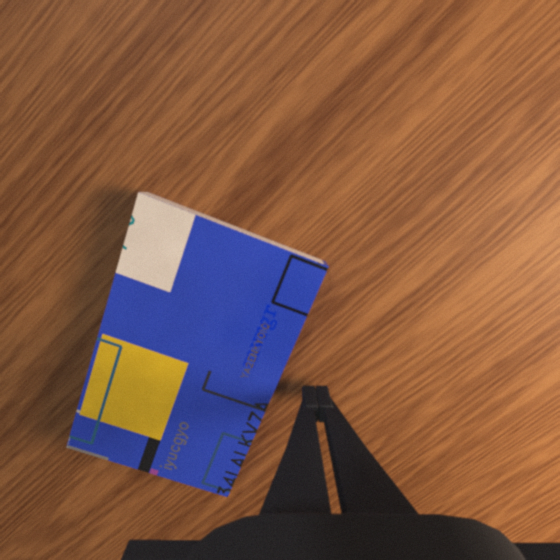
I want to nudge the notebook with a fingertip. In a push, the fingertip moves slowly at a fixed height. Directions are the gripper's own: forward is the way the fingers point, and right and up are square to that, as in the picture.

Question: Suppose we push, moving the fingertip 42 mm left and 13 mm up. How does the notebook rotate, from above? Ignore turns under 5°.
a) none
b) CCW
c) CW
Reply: a
